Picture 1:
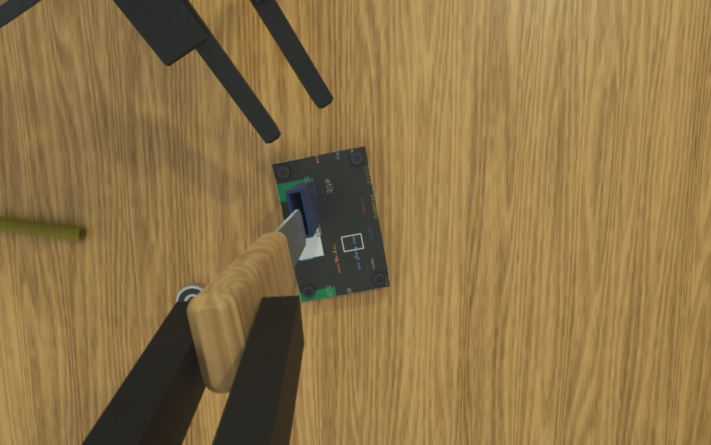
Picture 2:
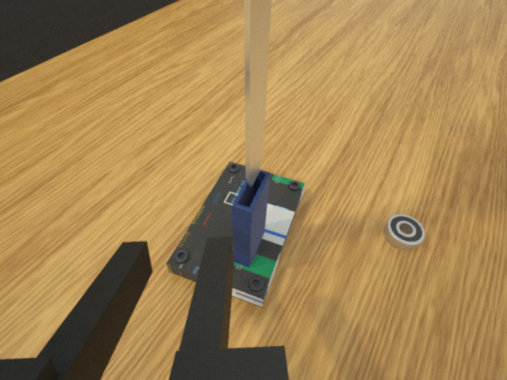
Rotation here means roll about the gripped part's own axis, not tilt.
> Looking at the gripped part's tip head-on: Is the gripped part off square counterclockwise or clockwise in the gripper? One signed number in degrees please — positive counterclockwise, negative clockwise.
-7
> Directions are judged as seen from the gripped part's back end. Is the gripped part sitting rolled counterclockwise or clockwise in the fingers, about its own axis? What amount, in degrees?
7° counterclockwise
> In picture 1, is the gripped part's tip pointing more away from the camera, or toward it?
away
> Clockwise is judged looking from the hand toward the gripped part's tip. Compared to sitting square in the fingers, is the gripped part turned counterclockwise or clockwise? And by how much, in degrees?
7° counterclockwise
